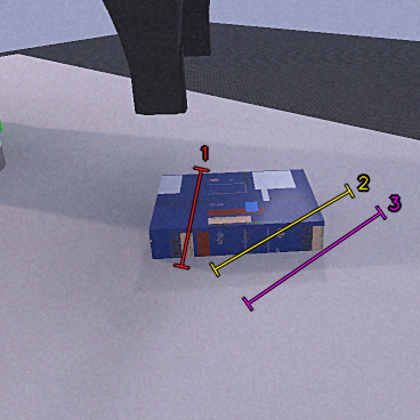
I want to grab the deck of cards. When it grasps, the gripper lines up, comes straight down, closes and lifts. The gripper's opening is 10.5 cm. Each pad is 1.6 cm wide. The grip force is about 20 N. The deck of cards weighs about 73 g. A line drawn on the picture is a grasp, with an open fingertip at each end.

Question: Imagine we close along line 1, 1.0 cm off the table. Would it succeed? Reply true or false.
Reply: true
